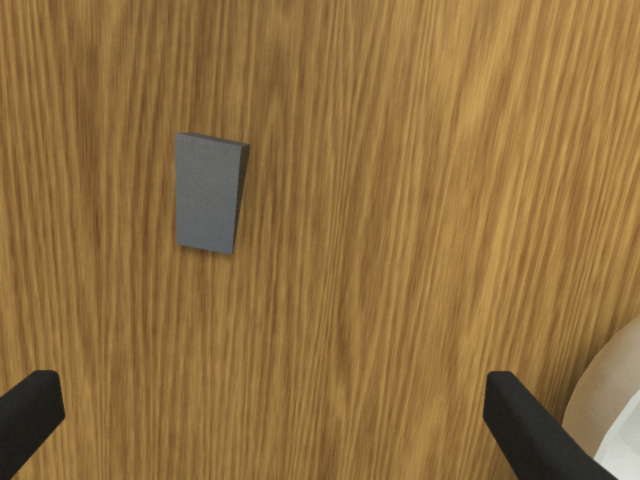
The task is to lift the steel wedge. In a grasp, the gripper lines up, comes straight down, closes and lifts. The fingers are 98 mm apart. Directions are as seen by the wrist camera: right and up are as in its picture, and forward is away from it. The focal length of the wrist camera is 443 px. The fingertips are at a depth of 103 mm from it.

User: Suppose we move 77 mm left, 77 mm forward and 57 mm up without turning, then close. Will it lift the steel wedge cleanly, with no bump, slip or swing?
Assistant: No.
